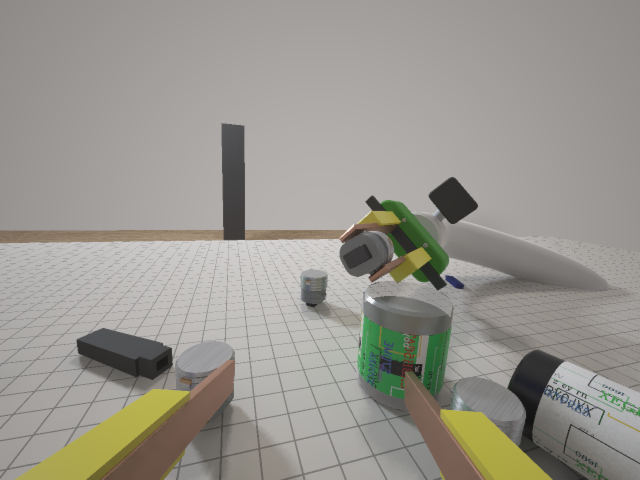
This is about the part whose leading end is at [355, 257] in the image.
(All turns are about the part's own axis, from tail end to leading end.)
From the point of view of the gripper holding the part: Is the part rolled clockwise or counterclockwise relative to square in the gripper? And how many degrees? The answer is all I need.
counterclockwise, 10°
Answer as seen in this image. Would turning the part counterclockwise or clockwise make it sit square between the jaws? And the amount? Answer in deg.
counterclockwise, 10°
